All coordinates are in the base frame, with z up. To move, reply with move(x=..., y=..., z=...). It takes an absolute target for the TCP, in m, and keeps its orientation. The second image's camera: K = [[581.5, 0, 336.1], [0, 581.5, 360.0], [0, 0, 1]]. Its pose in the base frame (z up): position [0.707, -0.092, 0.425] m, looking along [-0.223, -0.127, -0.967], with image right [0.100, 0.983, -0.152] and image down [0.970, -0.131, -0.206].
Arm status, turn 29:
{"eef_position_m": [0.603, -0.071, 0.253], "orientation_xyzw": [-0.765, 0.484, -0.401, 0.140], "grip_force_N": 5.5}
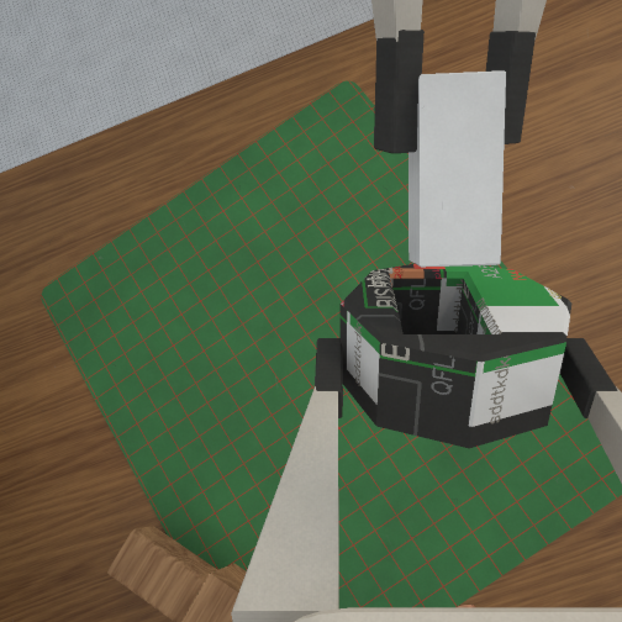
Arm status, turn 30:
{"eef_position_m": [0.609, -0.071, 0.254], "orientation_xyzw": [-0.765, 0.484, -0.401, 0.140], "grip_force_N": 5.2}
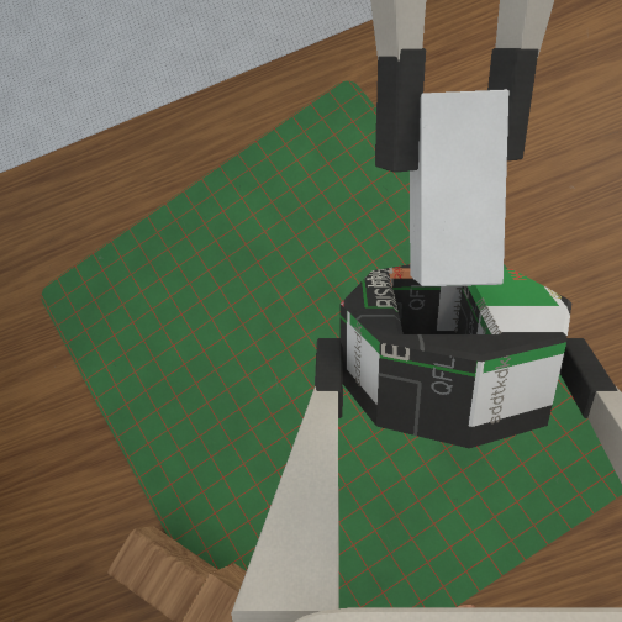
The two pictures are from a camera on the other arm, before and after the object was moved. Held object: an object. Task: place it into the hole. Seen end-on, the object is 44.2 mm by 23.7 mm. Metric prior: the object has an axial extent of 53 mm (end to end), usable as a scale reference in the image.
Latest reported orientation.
[-0.765, 0.484, -0.401, 0.140]
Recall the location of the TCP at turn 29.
[0.603, -0.071, 0.253]
